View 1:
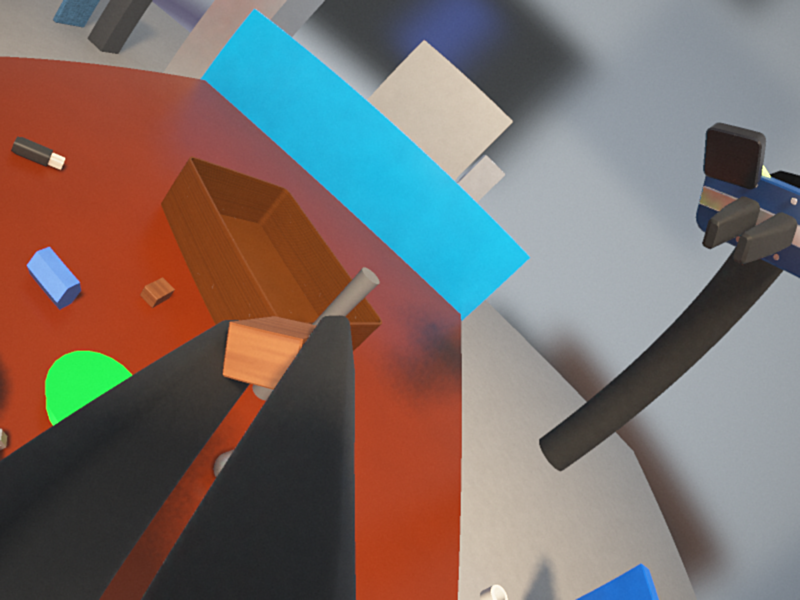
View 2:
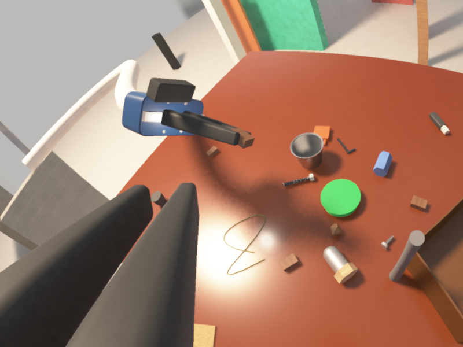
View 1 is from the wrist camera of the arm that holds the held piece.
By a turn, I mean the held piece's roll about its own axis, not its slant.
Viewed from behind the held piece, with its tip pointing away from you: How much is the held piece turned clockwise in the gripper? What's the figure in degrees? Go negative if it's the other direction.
14
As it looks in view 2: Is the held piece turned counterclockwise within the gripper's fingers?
Yes
